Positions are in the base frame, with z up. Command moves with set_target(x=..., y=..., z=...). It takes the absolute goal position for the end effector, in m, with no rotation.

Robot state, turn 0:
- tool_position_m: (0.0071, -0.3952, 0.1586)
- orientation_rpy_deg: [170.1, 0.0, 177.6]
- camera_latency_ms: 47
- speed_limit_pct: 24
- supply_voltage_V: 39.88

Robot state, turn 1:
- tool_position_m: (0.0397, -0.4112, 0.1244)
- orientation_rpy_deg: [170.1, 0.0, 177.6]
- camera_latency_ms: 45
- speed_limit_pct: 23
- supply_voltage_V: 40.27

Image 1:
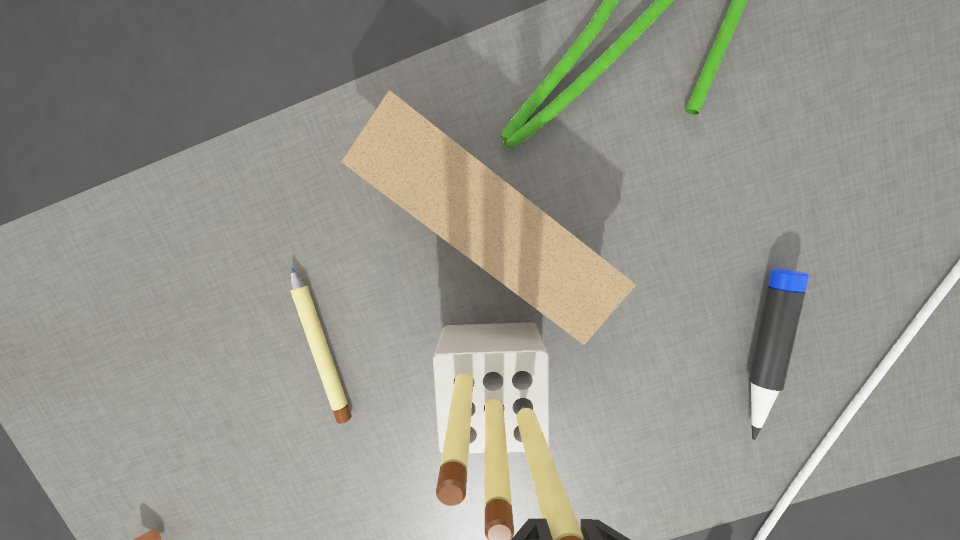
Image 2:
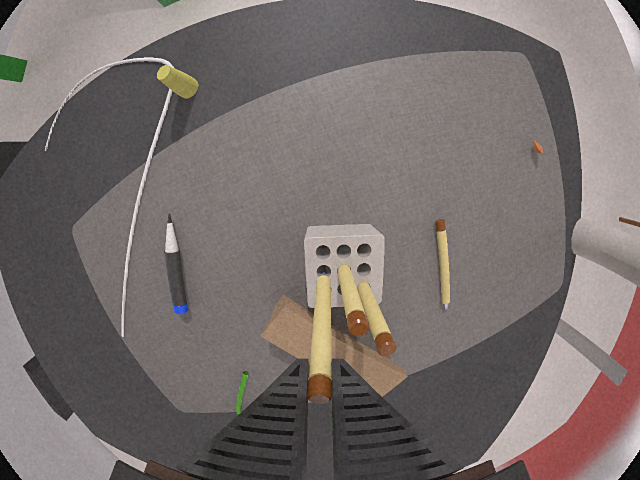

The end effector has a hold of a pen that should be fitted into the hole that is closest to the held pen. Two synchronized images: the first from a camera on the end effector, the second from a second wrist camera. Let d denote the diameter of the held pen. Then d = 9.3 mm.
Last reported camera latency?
45 ms

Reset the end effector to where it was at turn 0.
set_target(x=0.0071, y=-0.3952, z=0.1586)

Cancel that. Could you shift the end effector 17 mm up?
set_target(x=0.0397, y=-0.4112, z=0.1414)
